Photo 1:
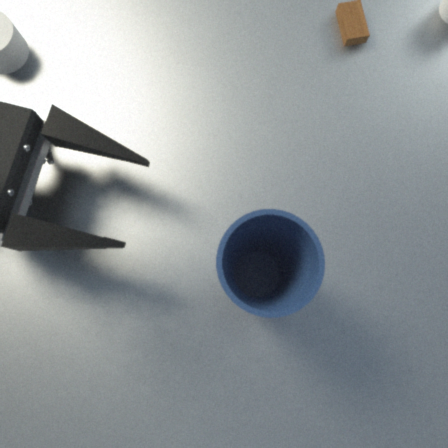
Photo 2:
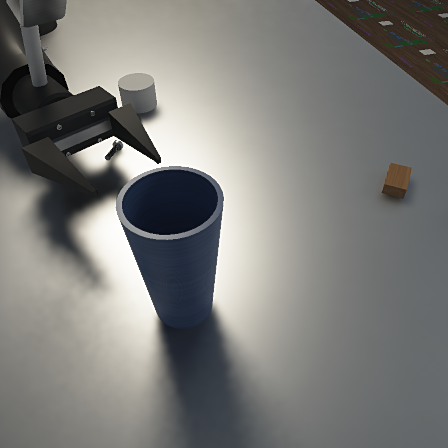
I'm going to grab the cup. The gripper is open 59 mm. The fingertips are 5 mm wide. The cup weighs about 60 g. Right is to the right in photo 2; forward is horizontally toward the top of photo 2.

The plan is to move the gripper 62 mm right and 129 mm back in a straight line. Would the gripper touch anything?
Yes.
